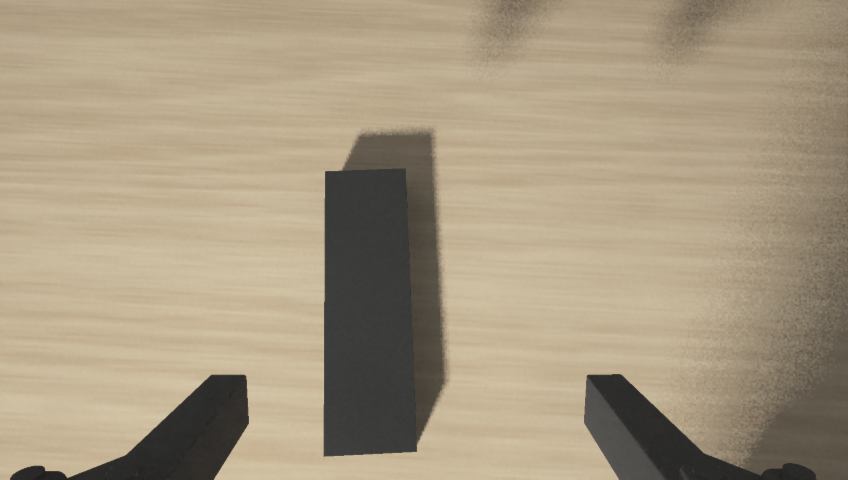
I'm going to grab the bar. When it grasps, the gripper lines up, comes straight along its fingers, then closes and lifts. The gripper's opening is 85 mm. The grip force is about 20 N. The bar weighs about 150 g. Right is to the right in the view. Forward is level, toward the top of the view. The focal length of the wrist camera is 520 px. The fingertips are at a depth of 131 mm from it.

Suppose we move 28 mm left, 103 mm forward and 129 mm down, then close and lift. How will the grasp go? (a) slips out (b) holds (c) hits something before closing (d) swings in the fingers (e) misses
b
